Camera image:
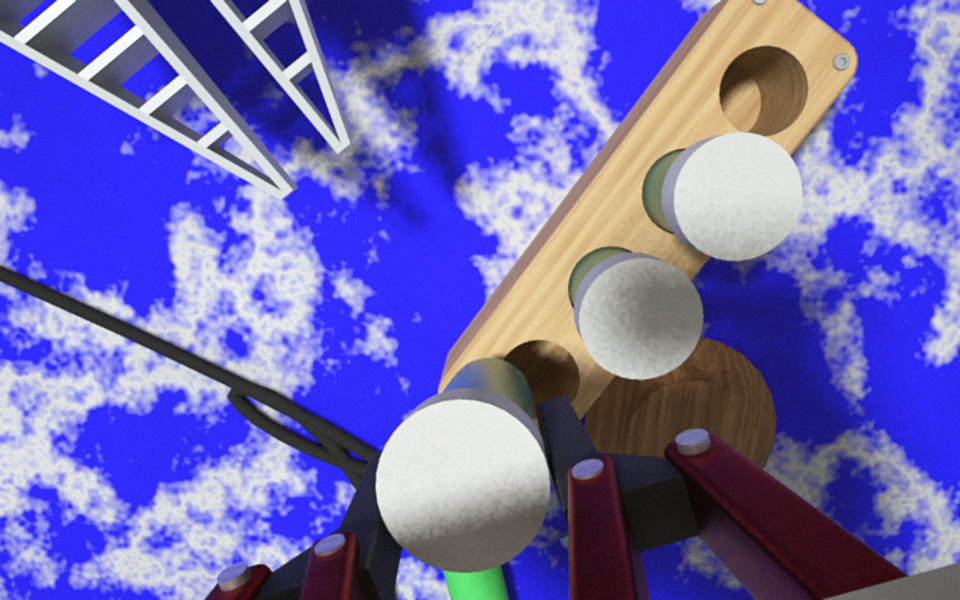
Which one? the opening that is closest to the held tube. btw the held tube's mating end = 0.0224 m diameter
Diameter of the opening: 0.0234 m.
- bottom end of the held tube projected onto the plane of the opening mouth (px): x=489, y=382

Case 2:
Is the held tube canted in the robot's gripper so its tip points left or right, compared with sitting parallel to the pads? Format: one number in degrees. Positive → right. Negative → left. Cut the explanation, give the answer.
0

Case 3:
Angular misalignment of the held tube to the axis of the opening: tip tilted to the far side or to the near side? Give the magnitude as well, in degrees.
far side, 8 deg

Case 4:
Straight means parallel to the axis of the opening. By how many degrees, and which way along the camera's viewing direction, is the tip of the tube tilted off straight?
8° away from the camera

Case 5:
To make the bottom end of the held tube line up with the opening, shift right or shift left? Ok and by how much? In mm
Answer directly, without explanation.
right, 13.8 mm
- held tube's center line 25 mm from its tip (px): x=483, y=418
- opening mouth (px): x=538, y=379
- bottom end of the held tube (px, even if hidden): x=489, y=400
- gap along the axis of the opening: 16.9 mm

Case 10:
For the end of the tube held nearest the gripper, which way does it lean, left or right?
left

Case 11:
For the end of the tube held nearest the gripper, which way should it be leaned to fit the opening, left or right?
right
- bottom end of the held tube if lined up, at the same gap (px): x=542, y=397
